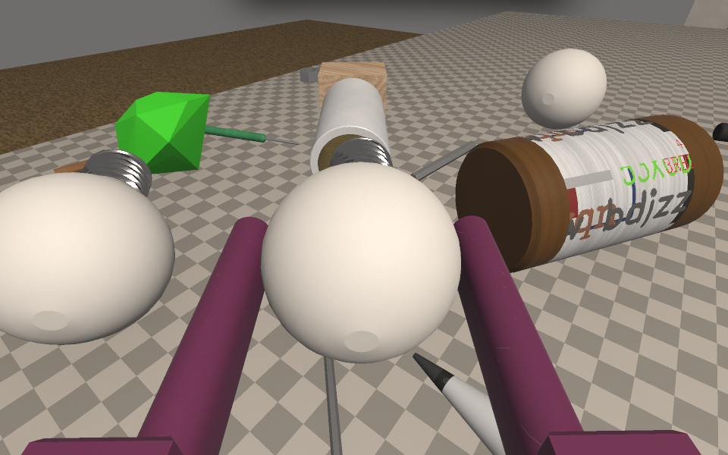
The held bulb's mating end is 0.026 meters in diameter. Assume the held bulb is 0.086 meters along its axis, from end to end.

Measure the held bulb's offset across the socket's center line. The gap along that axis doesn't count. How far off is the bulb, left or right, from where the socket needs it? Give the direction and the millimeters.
4.1 mm right
